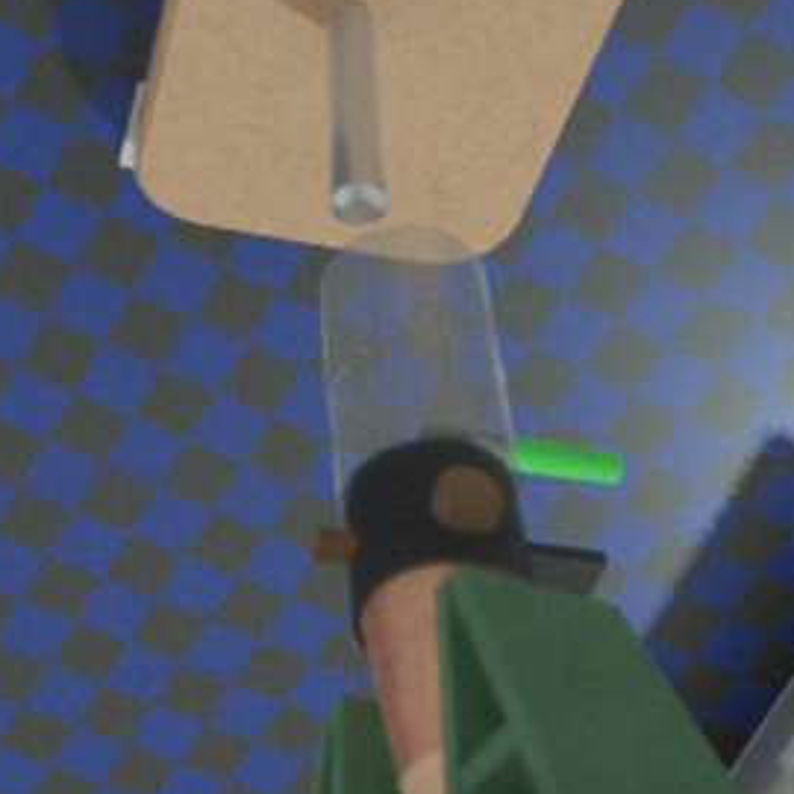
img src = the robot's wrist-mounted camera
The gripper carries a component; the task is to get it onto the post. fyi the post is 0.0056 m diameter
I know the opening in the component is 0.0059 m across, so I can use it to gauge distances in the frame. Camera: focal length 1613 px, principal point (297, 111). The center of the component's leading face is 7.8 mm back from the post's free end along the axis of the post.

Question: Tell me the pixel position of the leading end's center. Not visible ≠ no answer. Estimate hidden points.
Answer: (402, 286)

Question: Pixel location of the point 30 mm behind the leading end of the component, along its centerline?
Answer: (437, 552)

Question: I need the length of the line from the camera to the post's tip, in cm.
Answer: 15.2 cm

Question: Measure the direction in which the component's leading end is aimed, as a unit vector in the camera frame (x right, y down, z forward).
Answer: [-0.04, -0.59, 0.81]

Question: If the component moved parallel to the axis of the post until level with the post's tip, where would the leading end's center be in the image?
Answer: (398, 226)

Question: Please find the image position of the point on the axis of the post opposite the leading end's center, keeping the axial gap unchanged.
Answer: (361, 273)

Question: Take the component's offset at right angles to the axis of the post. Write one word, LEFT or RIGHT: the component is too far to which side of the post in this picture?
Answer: RIGHT

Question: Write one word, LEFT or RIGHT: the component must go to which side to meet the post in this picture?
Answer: LEFT

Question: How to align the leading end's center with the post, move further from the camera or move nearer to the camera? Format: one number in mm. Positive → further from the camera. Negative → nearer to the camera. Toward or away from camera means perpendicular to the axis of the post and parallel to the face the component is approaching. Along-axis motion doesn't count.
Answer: -2.1

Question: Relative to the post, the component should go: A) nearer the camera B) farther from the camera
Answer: A

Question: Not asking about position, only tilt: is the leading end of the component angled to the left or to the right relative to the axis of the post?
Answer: Left

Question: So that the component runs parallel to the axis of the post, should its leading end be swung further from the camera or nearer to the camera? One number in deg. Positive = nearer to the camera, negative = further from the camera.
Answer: +4.3

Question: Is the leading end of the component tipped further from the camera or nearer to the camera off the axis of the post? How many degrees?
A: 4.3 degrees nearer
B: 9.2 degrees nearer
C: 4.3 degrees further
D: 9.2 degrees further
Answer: C
